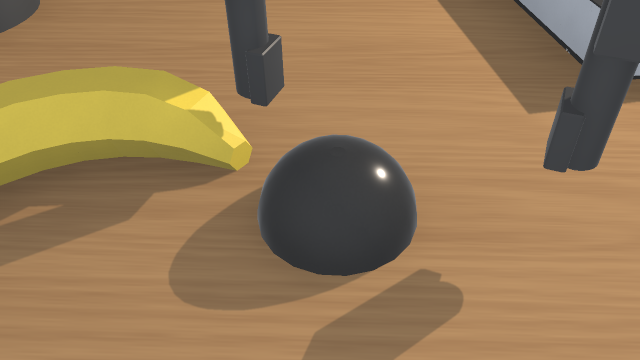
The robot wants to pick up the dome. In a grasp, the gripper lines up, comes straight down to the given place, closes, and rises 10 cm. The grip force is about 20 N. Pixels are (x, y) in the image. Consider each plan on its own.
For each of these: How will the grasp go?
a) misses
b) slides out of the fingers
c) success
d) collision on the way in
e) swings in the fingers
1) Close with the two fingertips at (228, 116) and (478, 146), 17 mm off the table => d
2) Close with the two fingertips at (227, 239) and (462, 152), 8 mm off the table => c
